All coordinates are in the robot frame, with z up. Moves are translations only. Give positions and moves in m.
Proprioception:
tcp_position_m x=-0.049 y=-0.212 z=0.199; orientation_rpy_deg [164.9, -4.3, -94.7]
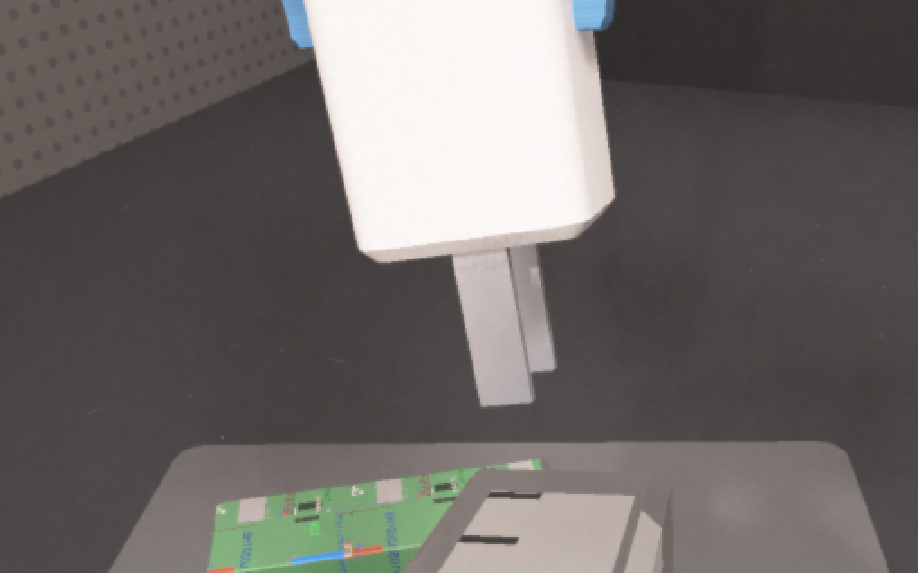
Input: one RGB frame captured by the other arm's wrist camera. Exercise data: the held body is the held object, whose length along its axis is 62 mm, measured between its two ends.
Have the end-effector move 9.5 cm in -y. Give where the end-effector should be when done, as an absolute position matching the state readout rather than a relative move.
x=-0.049 y=-0.307 z=0.199
